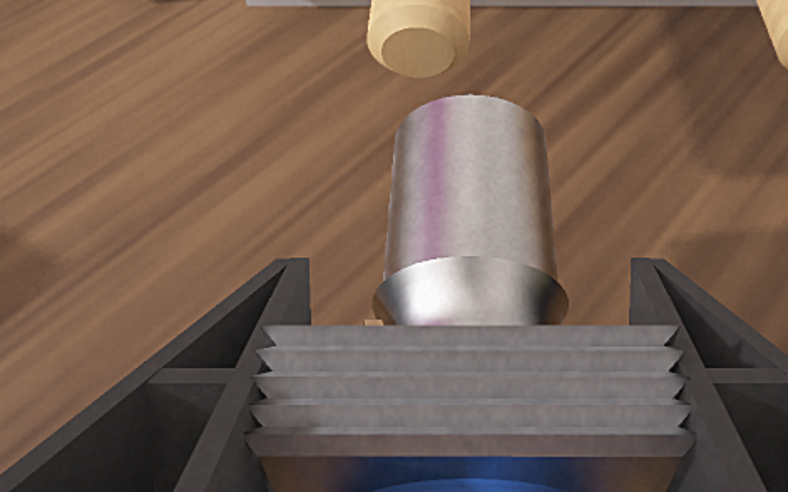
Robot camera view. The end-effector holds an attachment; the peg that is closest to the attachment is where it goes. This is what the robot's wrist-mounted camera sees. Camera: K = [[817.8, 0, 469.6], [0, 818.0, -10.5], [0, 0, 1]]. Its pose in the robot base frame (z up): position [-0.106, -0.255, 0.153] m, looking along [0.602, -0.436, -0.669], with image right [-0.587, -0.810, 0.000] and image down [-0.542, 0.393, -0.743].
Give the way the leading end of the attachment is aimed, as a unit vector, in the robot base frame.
[0.81, -0.59, 0.00]
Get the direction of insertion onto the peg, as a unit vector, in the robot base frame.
[0.81, -0.59, 0.00]
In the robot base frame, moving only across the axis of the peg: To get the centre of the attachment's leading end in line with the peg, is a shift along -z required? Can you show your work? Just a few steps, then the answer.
Move right ≈ -7.0 mm, along [-0.59, -0.81, -0.04]
Move farther from the camera ≈ -6.1 mm, along [0.02, 0.03, -1.00]
z: -7.0 × -0.04 + -6.1 × -1.0 = 6.4 mm
Final answer: No
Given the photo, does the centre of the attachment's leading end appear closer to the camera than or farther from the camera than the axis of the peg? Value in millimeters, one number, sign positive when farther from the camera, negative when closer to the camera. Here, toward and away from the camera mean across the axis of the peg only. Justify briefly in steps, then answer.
Leading end at (470, 142), peg at (417, 53)
Gap along the axis ≈ 9.3 mm
Pushed straight on, it lands at (470, 86)
Its miss has a component of 31.5 px farther from the camera
Scale that way ≈ 5.17 px/mm
Offset = 31.5 / 5.17 = 6.1 mm
Final answer: 6.1
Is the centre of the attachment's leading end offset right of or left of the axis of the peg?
Right
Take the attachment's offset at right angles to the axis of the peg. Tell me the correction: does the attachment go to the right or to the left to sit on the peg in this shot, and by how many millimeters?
To the left, 7.0 millimeters
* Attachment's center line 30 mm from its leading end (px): (470, 390)
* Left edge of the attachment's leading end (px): (395, 140)
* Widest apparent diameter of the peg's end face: 73 px
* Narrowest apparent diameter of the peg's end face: 50 px
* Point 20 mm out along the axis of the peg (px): (409, 185)
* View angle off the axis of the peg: 47 deg
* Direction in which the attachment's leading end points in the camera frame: [0.00, -0.67, 0.74]
